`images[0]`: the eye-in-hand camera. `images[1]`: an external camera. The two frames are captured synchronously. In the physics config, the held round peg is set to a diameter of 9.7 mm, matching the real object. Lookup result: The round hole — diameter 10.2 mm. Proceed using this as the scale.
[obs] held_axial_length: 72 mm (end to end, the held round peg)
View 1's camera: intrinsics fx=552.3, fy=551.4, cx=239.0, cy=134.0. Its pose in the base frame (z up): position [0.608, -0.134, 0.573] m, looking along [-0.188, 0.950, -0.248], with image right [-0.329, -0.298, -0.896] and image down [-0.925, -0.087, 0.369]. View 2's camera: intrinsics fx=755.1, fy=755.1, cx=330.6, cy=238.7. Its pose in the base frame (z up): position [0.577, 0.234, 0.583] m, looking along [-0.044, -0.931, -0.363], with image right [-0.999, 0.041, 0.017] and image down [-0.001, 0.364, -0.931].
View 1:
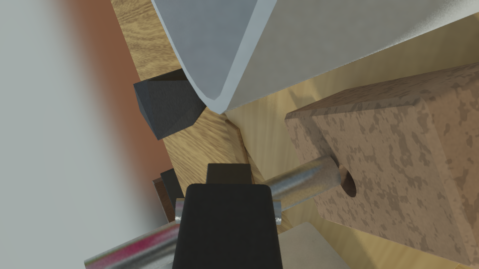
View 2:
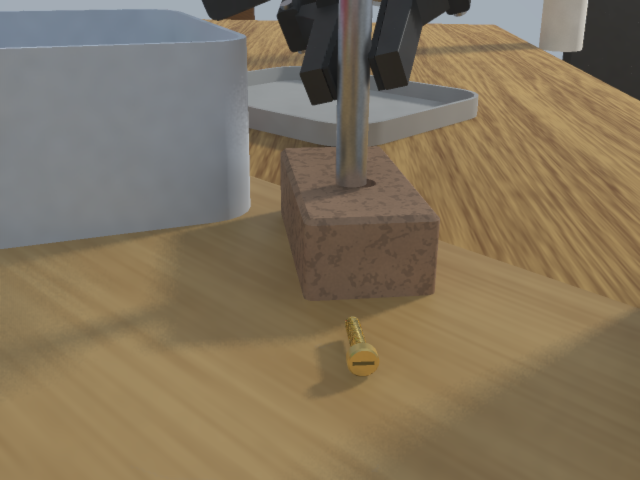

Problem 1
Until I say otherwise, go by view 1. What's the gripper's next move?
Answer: Shift the held round peg 5 mm down in the image and 3 mm closer to the camera. Then slide it straight in.
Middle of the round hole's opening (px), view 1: (346, 180)
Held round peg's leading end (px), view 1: (331, 169)
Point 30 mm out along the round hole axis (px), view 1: (251, 224)
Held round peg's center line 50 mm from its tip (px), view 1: (170, 242)
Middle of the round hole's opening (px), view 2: (360, 182)
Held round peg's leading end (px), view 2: (350, 182)
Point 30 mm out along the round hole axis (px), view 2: (363, 88)
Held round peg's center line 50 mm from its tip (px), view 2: (355, 16)
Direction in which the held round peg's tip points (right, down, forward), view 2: [-0.02, 0.93, 0.36]
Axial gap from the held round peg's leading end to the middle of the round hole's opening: 1 mm
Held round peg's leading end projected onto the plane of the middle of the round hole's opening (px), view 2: (350, 186)
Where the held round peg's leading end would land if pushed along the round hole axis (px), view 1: (335, 168)

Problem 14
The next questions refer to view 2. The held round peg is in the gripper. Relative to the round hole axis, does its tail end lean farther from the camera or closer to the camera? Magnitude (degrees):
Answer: 0°
